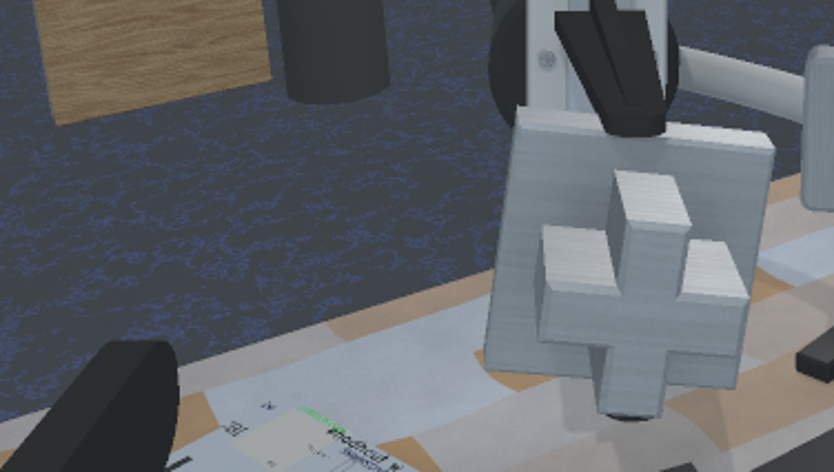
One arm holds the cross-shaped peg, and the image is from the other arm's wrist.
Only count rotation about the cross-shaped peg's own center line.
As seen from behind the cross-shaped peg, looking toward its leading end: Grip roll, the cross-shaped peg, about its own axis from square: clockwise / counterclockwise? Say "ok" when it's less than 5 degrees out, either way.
counterclockwise
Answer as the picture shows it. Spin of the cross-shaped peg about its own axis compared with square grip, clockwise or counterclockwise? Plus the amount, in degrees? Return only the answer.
7.6 degrees clockwise
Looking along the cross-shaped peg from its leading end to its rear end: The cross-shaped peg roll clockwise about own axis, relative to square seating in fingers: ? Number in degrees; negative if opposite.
7.6
